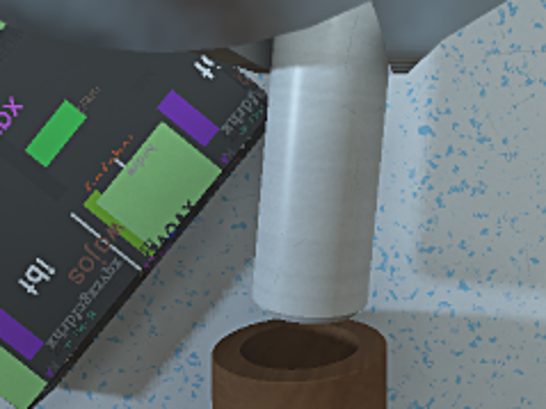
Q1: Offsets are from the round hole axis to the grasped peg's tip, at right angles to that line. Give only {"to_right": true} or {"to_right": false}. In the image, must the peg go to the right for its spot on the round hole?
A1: {"to_right": false}

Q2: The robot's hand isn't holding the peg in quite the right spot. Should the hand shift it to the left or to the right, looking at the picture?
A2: It should shift it to the left.

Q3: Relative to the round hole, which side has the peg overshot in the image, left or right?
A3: Right

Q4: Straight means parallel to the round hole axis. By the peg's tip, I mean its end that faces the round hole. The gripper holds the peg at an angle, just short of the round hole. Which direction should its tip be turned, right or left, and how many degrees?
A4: Right, 5 degrees
